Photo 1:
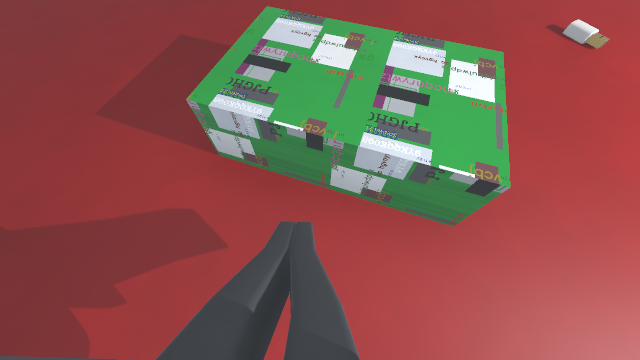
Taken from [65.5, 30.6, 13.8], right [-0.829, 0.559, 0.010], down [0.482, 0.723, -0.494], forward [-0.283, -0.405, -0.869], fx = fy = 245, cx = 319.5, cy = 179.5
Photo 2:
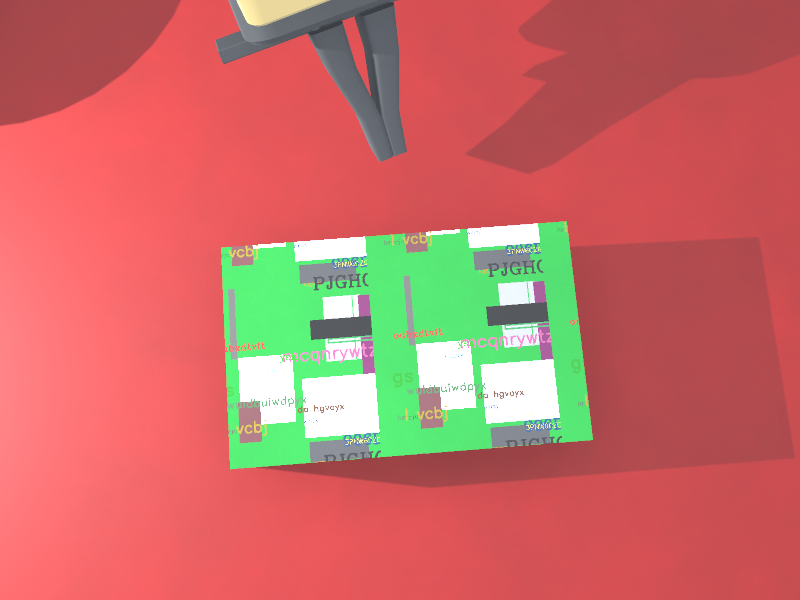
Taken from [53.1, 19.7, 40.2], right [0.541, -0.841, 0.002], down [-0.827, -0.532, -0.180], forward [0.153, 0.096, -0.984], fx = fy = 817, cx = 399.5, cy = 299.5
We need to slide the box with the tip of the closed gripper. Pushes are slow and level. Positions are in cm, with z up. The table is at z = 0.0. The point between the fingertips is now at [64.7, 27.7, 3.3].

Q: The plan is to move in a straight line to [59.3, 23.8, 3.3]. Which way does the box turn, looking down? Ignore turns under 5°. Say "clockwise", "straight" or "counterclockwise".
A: straight

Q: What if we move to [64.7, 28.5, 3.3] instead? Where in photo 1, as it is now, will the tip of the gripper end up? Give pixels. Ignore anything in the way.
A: [305, 258]

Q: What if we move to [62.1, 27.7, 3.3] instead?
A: [345, 210]
